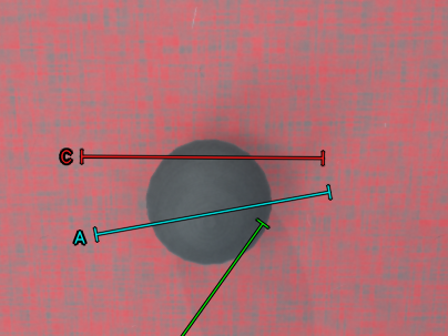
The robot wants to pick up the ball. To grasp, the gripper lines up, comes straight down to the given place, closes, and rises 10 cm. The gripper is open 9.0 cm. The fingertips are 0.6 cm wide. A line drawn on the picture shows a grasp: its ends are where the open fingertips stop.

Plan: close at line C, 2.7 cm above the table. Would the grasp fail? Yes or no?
Yes
